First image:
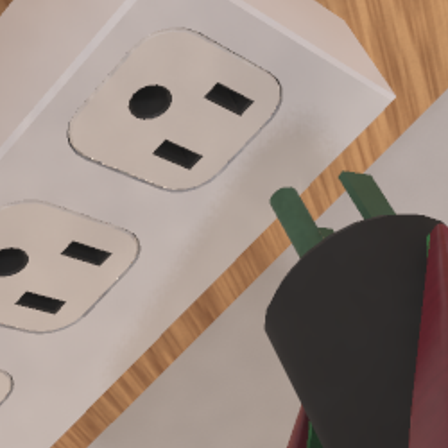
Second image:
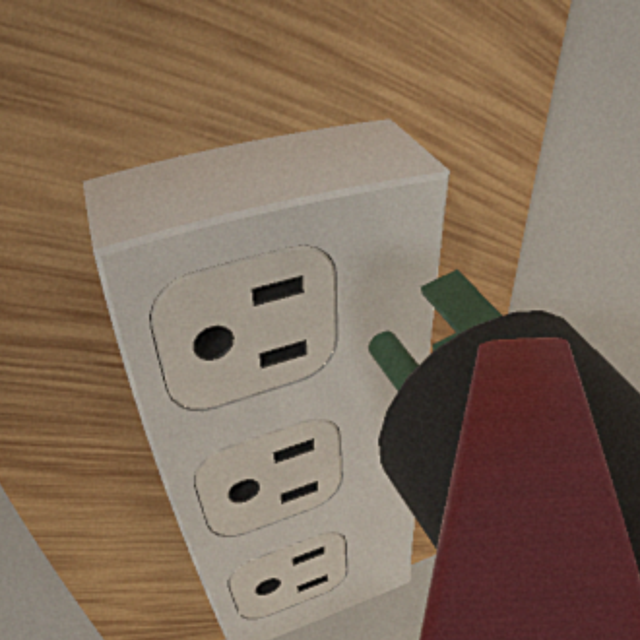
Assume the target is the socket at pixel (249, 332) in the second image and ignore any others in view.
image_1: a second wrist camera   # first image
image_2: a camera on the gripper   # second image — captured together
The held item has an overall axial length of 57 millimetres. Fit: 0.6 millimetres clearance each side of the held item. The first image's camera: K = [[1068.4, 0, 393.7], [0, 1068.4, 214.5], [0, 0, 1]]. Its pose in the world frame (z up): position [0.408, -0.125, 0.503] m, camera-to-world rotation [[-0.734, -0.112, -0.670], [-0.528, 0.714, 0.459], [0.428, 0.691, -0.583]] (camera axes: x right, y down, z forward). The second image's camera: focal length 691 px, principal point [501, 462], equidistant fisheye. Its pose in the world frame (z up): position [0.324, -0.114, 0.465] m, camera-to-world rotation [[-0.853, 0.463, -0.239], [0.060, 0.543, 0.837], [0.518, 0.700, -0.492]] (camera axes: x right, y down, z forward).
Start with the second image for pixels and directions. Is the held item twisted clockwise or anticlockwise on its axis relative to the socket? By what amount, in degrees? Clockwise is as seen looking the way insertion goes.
anticlockwise, 13.9°

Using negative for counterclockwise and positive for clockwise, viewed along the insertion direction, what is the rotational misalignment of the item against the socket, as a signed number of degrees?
-13.9°

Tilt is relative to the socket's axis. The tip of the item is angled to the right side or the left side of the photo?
It is angled to the left side.

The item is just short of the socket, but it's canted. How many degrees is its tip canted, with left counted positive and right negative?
+1.9°

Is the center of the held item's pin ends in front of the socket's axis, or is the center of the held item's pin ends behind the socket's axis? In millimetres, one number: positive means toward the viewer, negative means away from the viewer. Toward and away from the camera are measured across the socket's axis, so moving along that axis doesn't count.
-7.4

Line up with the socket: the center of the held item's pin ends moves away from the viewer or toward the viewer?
toward

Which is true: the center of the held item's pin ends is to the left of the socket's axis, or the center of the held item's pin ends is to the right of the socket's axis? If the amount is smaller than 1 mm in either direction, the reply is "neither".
right
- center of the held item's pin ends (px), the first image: [310, 199]
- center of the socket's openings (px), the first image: [179, 116]
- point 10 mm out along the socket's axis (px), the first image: [200, 158]
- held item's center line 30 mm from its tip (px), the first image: [392, 338]
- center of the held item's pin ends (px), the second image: [414, 324]
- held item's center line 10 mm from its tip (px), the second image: [447, 364]
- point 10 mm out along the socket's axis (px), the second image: [269, 372]
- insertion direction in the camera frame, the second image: [-0.52, -0.70, 0.49]
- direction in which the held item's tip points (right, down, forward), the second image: [-0.55, -0.69, 0.48]
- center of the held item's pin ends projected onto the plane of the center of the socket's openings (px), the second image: [385, 286]
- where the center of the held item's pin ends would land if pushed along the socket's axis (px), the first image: [286, 156]
